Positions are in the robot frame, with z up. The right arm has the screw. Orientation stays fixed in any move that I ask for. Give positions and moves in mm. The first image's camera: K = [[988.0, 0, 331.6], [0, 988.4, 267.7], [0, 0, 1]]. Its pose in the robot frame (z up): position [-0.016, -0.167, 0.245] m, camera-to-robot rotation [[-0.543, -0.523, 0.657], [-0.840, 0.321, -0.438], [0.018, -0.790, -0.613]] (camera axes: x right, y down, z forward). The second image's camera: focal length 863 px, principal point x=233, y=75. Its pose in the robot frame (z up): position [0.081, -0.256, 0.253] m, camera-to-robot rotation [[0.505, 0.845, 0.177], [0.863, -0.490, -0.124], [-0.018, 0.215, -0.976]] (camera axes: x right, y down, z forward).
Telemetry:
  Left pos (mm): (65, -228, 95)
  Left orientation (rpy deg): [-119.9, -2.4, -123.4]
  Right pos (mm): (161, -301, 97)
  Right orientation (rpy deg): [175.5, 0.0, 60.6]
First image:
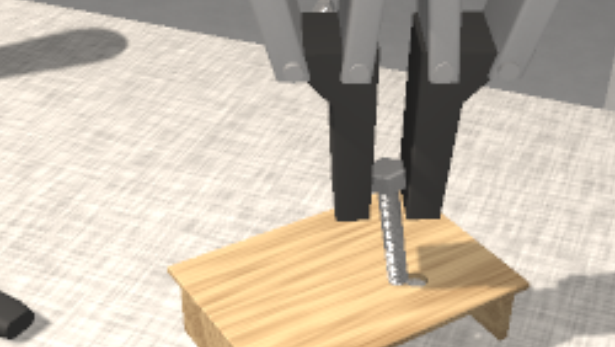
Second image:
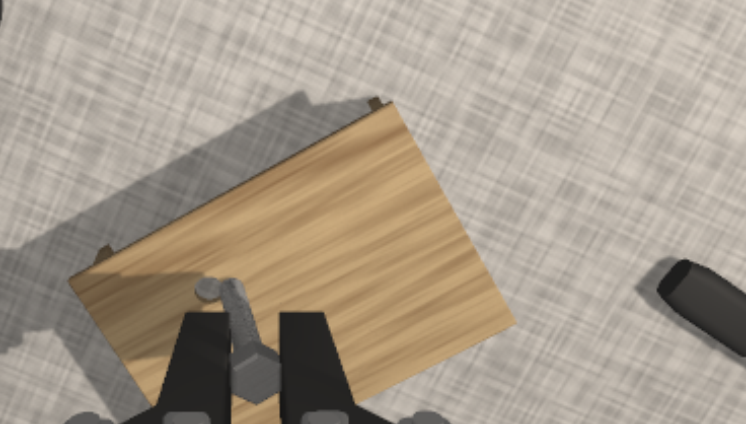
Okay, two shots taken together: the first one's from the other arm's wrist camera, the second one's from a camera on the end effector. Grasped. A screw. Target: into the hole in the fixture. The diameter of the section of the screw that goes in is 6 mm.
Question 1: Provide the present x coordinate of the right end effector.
161
